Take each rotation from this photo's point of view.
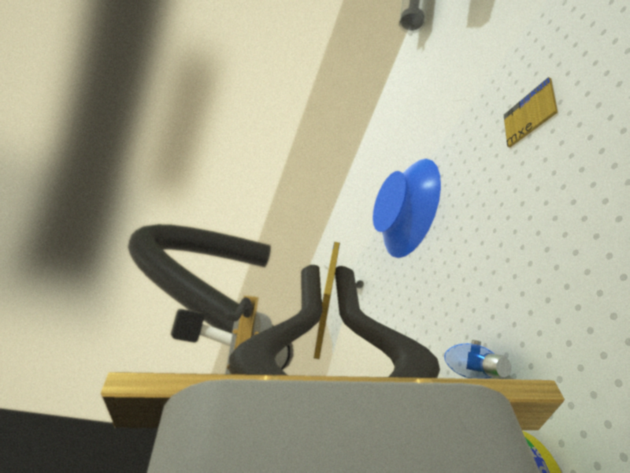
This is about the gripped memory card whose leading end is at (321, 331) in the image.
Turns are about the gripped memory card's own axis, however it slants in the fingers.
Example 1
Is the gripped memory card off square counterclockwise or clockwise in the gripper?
clockwise
